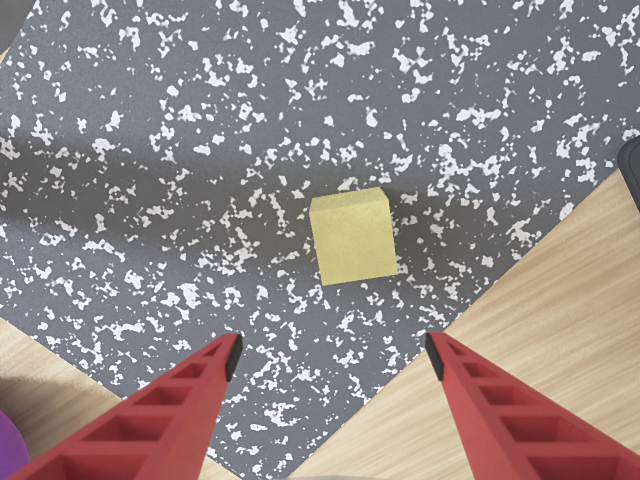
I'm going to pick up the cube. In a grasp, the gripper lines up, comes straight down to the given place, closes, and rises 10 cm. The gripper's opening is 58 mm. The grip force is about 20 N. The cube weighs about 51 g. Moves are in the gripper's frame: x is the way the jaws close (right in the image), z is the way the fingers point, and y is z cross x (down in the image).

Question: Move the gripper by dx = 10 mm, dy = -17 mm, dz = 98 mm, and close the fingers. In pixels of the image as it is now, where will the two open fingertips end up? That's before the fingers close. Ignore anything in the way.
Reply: (296, 217) and (405, 216)

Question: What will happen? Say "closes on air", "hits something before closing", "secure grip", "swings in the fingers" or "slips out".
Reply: secure grip

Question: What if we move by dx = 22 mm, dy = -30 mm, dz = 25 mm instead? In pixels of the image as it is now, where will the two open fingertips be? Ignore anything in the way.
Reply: (313, 229) and (477, 227)

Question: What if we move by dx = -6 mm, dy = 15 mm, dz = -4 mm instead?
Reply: (226, 390) and (407, 389)

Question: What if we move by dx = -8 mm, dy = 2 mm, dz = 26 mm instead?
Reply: (235, 310) and (387, 309)

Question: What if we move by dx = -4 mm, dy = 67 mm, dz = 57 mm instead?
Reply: (268, 402) and (385, 402)
